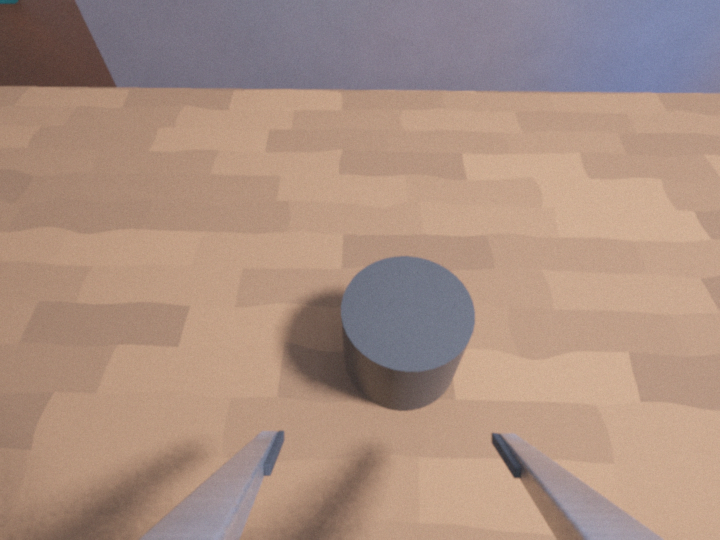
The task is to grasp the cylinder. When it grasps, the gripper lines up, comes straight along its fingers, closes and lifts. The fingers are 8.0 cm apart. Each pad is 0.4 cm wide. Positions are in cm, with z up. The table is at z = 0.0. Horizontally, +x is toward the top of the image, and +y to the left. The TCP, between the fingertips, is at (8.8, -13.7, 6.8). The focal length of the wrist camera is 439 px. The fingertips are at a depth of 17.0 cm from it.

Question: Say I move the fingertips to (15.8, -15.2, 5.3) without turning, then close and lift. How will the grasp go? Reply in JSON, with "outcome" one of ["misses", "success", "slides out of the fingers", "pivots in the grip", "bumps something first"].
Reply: {"outcome": "success"}

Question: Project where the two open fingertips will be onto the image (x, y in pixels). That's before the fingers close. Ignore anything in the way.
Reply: (331, 301) and (488, 302)

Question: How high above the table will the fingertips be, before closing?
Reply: 5.3 cm
